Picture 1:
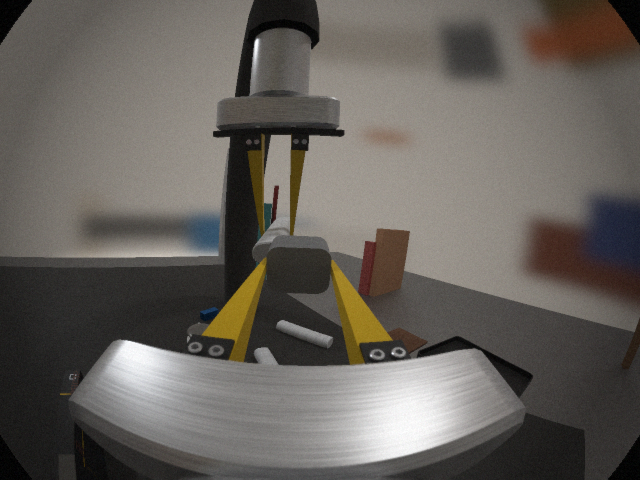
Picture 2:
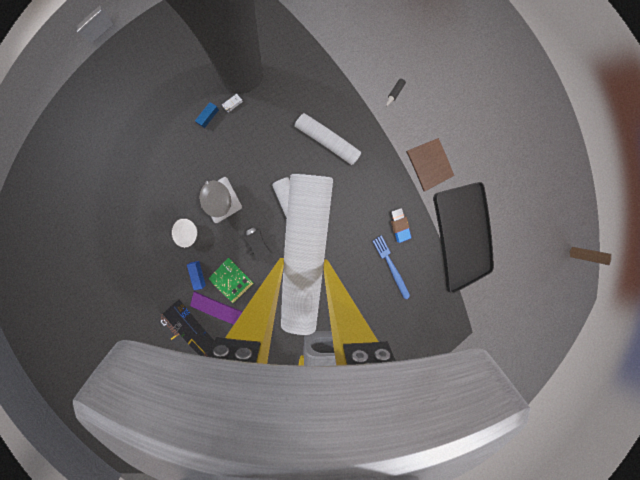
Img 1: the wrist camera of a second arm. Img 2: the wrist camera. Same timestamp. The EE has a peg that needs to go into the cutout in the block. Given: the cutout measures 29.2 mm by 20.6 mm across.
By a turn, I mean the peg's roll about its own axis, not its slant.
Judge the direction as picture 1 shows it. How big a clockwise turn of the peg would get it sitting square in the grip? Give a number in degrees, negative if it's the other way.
9
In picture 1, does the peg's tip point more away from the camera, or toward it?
Toward
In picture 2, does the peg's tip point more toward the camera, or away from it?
Away
